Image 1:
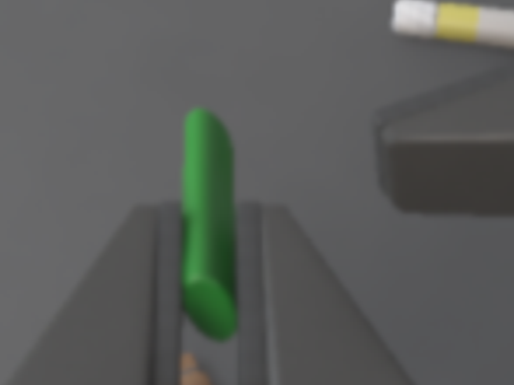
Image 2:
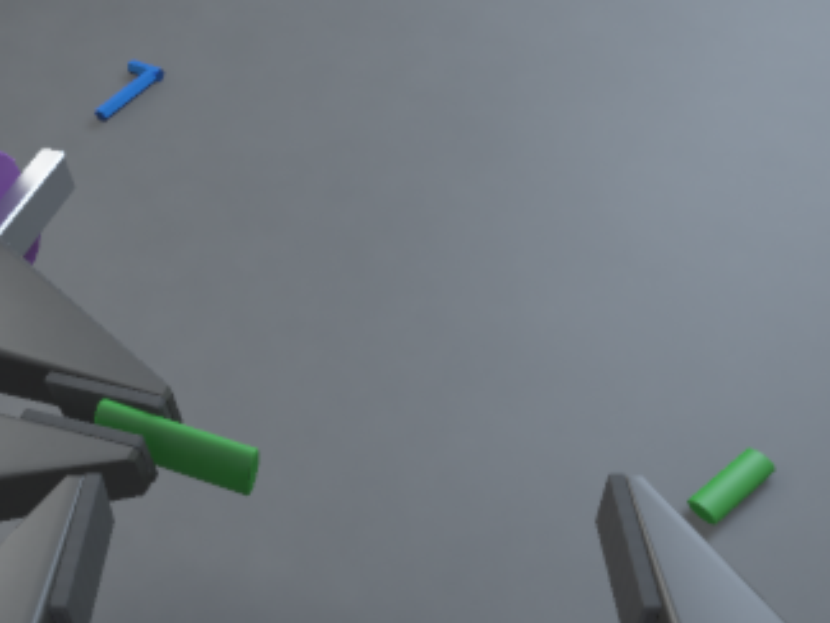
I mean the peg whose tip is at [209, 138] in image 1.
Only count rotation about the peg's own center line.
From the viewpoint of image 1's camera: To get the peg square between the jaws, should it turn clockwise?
Yes
